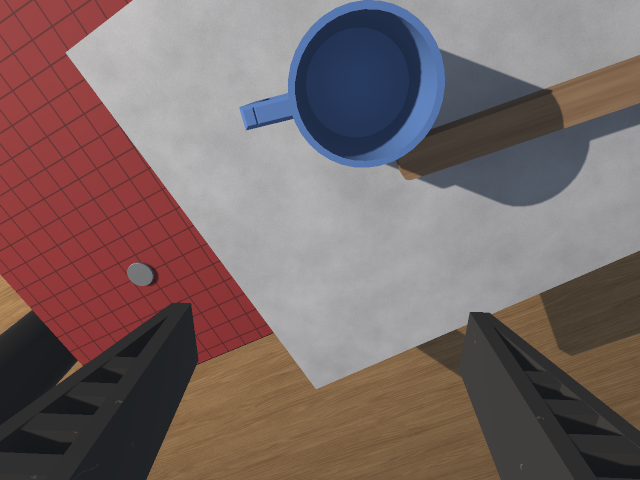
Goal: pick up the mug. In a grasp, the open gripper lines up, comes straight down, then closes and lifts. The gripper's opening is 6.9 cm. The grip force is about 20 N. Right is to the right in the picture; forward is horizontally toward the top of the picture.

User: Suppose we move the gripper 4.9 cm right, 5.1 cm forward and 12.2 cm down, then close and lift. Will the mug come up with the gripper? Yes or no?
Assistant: Yes
